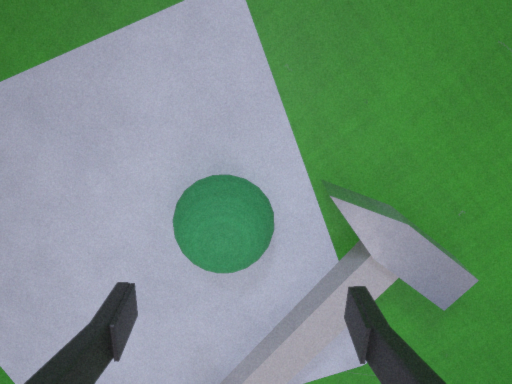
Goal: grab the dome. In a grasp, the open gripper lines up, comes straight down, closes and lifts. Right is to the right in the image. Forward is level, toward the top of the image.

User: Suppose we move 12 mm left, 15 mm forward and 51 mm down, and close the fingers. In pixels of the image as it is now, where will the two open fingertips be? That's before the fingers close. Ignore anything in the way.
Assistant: (137, 221) and (306, 224)

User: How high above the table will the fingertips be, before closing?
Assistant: 18 mm

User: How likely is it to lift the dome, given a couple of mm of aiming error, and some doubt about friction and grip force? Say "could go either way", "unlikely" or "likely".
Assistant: could go either way

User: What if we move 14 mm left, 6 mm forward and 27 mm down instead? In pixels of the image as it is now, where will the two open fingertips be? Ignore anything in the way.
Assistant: (121, 257) and (306, 261)

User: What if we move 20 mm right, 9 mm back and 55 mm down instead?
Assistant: (197, 253) and (355, 256)
